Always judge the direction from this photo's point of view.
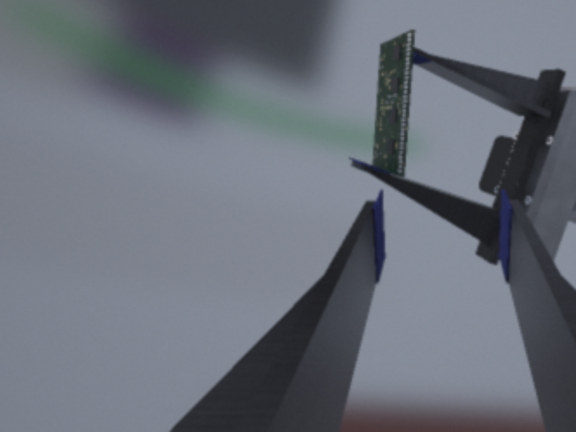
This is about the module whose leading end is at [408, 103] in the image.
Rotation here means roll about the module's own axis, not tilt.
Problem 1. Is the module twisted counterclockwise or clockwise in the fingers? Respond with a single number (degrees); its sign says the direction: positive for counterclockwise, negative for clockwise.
16
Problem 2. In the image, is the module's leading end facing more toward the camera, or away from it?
Toward
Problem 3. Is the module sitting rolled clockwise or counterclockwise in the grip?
Counterclockwise
